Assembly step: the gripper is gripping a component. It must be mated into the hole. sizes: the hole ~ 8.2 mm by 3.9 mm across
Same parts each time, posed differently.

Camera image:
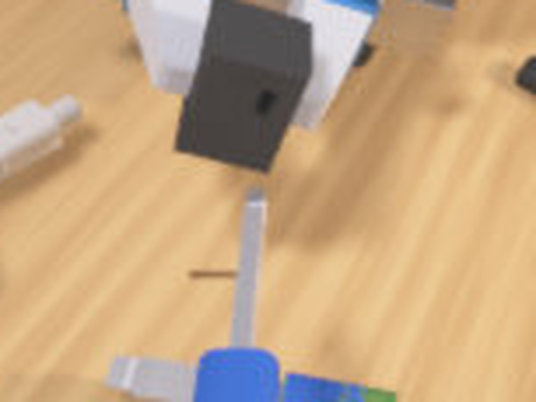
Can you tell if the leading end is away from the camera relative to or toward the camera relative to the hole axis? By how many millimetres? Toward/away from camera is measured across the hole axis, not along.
away, 3 mm

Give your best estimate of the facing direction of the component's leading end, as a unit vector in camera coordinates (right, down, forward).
[-0.03, -0.63, 0.77]

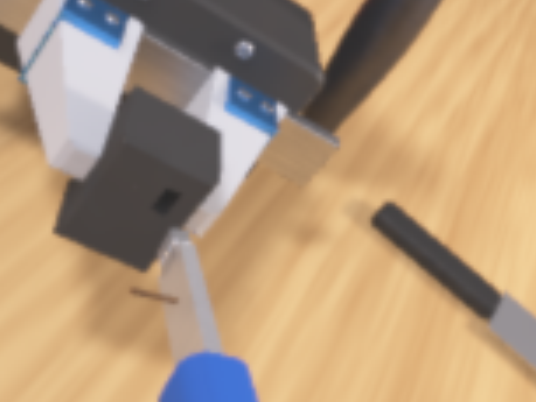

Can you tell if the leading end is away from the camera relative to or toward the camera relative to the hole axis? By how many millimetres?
toward, 3 mm

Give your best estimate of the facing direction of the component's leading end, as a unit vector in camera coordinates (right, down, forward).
[-0.32, -0.48, 0.82]

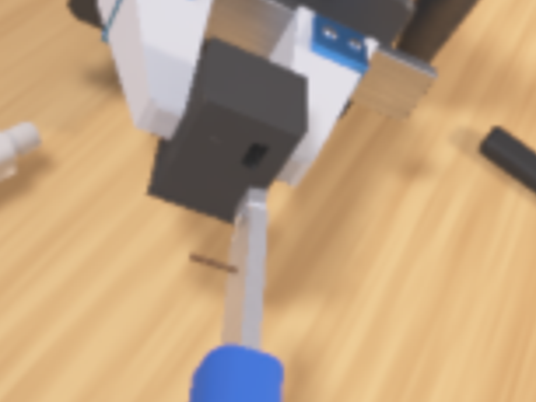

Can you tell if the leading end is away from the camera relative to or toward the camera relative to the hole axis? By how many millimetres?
0 mm

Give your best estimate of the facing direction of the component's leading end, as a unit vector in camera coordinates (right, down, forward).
[-0.04, -0.64, 0.77]

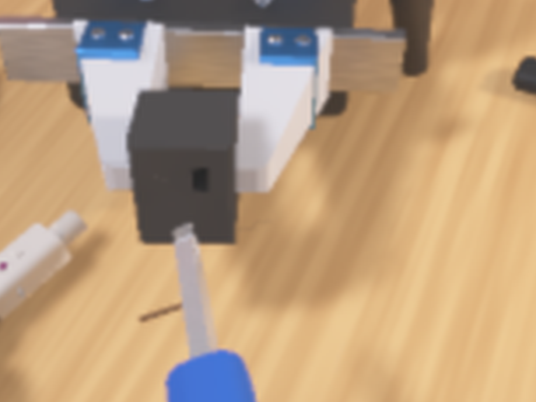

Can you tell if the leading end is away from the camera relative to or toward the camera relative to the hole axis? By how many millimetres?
toward, 4 mm

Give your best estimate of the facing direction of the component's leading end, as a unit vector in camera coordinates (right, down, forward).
[-0.27, -0.49, 0.83]

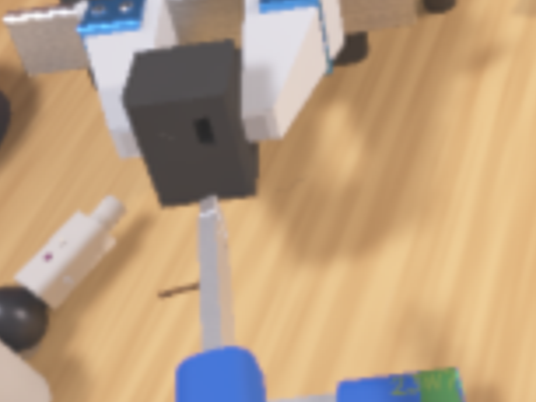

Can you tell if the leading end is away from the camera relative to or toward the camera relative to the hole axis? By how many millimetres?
away, 1 mm

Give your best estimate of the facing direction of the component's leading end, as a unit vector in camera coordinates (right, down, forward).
[-0.17, -0.60, 0.78]

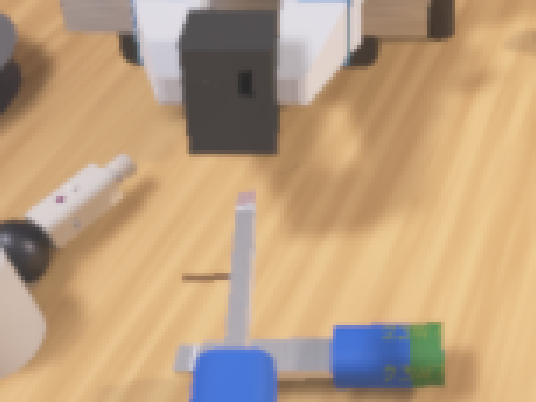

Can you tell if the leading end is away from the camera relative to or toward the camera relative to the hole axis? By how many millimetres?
away, 1 mm

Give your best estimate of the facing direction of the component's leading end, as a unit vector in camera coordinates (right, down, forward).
[-0.06, -0.62, 0.78]

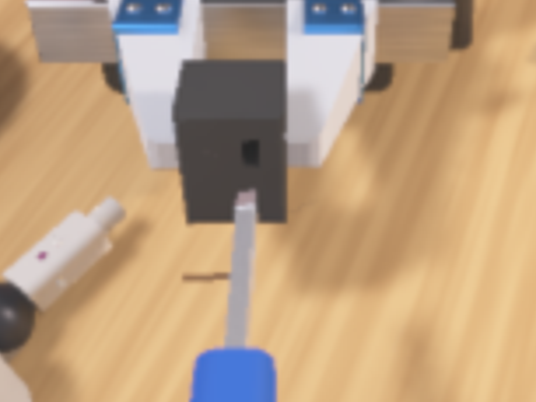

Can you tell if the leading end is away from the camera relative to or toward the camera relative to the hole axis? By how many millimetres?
0 mm

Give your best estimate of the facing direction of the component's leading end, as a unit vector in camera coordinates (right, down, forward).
[-0.06, -0.62, 0.78]

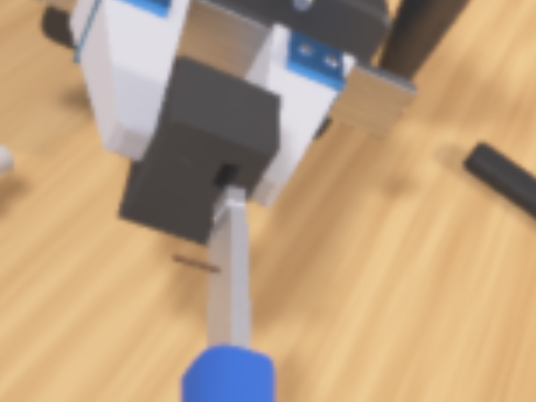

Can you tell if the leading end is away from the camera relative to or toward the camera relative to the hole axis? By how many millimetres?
toward, 2 mm

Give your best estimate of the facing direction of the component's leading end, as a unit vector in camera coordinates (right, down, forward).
[-0.12, -0.64, 0.76]
